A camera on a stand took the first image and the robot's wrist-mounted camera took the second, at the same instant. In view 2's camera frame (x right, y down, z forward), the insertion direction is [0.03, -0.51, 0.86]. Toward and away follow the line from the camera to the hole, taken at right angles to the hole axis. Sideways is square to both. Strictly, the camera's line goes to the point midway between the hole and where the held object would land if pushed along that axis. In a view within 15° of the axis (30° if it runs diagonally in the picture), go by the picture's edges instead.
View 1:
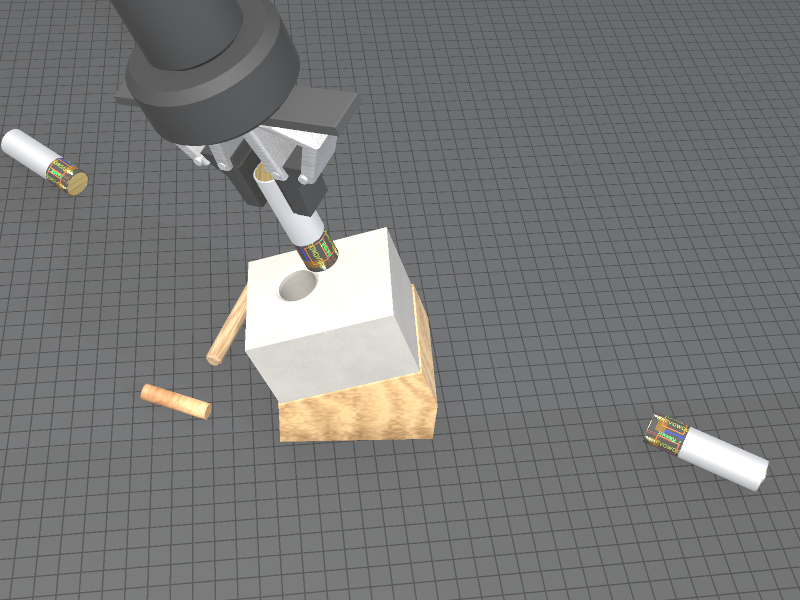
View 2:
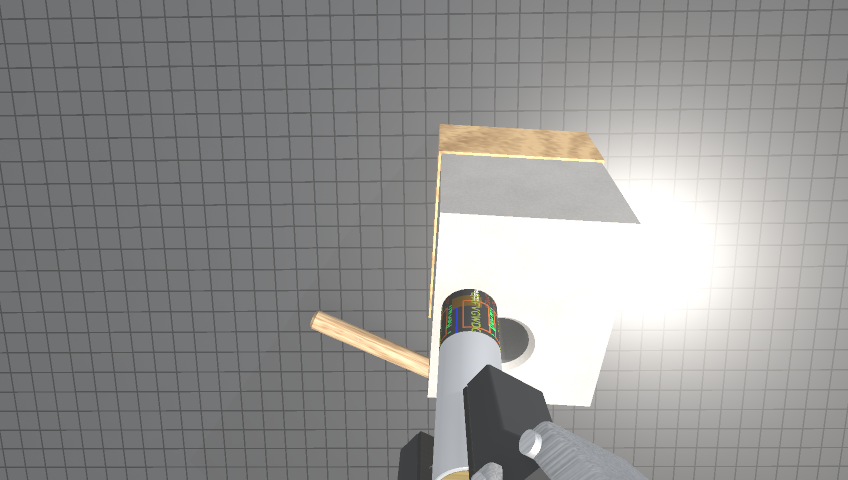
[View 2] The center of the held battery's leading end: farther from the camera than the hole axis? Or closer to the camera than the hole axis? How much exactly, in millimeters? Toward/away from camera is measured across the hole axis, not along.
Closer, 16.2 mm
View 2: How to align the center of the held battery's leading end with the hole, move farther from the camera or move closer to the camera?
Farther
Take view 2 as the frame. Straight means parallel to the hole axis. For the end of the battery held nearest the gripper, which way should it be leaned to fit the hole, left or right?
right
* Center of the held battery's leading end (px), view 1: x=322, y=259
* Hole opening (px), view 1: x=296, y=283
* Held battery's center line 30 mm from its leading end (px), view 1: x=299, y=219
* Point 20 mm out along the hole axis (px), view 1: x=282, y=257
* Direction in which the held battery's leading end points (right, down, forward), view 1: [0.32, 0.63, 0.71]
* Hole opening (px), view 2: x=499, y=344
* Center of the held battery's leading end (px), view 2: x=469, y=310
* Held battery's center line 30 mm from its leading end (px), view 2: x=470, y=378
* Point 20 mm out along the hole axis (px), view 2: x=504, y=387
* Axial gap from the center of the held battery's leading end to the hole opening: 0.5 mm
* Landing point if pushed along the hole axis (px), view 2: x=469, y=309
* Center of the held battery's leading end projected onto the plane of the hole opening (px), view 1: x=322, y=259
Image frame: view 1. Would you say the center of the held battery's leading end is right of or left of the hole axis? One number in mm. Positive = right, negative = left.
17.6
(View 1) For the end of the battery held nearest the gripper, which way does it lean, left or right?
left
